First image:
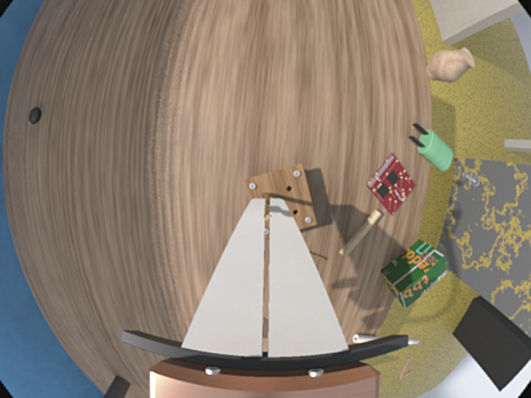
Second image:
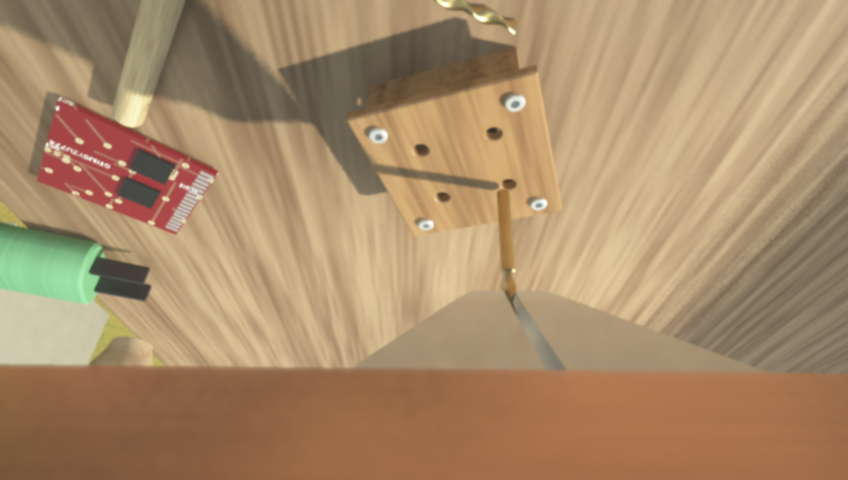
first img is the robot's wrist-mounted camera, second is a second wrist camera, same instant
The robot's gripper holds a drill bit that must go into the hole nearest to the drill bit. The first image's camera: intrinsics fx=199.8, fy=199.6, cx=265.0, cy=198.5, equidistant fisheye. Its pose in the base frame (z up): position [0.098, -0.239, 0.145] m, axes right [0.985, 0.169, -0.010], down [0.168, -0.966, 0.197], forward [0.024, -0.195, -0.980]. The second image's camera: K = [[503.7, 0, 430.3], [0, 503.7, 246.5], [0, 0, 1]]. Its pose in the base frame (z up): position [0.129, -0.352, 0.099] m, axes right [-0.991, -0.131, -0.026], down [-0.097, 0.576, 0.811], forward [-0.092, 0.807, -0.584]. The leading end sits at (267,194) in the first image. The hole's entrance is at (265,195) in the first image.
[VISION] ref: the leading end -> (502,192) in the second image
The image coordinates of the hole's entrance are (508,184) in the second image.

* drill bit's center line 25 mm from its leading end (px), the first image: (267,202)
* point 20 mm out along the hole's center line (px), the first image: (264,201)
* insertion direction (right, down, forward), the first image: [0.01, -0.20, 0.98]
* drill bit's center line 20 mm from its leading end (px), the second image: (507,259)
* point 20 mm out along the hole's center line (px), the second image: (514,250)
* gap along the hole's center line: 1.6 mm
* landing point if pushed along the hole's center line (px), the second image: (502,187)
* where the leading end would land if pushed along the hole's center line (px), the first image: (267,194)
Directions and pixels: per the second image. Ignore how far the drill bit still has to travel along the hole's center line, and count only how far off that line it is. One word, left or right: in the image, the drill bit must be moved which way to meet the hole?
right
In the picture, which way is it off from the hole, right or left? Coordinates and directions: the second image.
left
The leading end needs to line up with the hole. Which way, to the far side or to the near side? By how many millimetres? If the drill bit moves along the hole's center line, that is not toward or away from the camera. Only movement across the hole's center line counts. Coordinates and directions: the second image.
0.8 mm to the near side
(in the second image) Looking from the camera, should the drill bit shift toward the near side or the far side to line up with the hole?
Near side
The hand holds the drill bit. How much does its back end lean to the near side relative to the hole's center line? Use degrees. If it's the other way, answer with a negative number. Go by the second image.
0.0
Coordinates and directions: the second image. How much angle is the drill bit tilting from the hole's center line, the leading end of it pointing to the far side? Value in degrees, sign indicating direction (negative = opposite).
0.0
